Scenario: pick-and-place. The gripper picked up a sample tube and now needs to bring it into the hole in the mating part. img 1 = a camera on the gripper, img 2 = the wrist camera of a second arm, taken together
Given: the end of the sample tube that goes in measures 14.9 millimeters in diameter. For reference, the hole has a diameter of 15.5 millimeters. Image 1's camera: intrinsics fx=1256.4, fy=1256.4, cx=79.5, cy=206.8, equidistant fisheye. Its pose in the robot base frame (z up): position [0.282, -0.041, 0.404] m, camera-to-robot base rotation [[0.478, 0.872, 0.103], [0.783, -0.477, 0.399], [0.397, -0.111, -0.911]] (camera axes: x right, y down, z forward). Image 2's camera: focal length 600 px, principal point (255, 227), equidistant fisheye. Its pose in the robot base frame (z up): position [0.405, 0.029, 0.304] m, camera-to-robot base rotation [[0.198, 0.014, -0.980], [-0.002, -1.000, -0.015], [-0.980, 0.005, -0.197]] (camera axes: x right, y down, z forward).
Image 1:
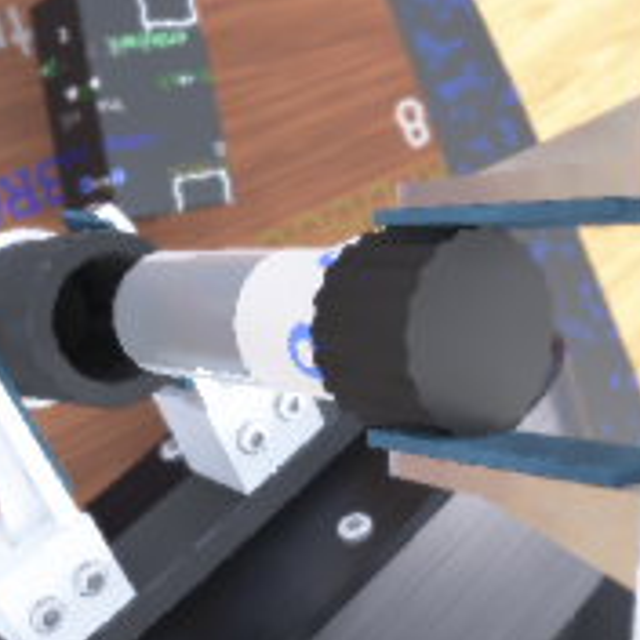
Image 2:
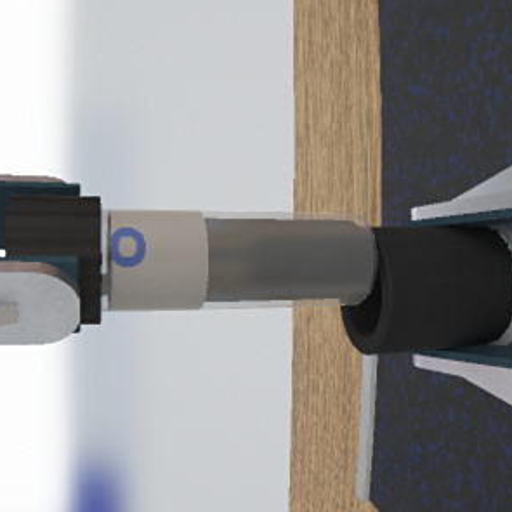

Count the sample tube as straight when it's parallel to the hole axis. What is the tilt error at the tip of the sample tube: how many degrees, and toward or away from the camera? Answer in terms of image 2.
3° away from the camera
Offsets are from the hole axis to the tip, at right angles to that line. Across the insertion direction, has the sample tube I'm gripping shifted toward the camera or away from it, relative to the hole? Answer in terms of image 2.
It has shifted toward the camera.
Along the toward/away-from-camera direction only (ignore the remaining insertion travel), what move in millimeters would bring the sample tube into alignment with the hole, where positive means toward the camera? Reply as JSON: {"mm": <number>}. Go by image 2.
{"mm": -2.9}
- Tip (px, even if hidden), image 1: (163, 311)
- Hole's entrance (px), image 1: (113, 319)
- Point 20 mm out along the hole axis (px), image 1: (196, 319)
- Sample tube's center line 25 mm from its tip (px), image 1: (286, 320)
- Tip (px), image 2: (358, 259)
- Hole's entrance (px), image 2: (361, 291)
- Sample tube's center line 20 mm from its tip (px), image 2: (239, 260)
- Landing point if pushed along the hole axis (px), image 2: (367, 258)
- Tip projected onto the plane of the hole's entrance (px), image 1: (157, 312)
